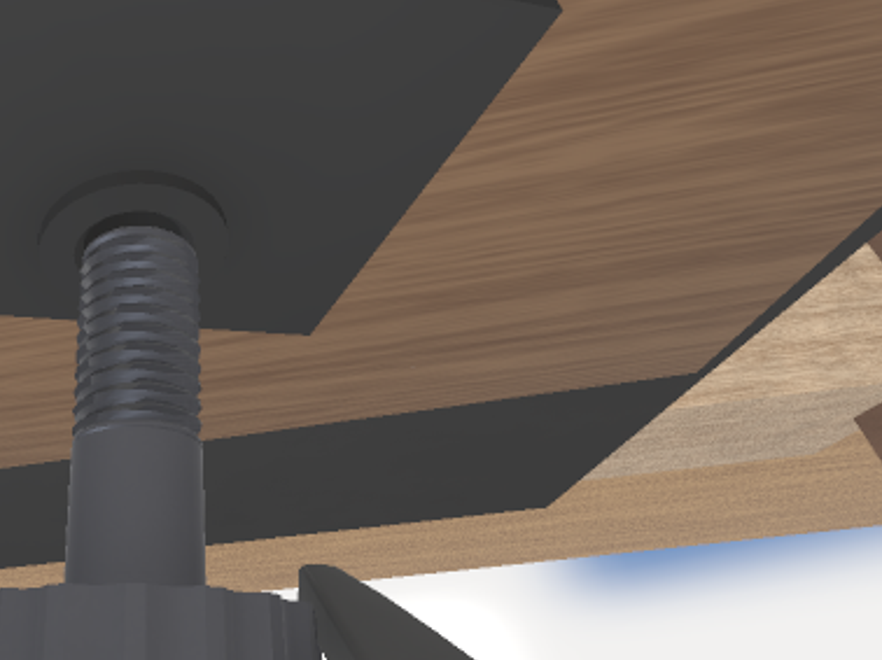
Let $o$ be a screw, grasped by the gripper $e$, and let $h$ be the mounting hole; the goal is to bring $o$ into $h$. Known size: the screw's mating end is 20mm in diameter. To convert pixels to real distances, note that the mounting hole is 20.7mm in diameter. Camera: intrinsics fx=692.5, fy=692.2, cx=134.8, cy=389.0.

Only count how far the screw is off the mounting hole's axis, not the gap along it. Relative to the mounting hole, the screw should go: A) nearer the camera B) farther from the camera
B

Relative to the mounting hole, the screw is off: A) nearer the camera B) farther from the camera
A

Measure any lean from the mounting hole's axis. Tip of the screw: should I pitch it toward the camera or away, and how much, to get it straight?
Away, 4°

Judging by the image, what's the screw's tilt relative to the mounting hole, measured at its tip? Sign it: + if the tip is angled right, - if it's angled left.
6°

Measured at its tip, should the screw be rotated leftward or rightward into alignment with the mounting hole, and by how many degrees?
Leftward, 6°

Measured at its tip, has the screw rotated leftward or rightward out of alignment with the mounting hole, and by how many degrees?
Rightward, 6°
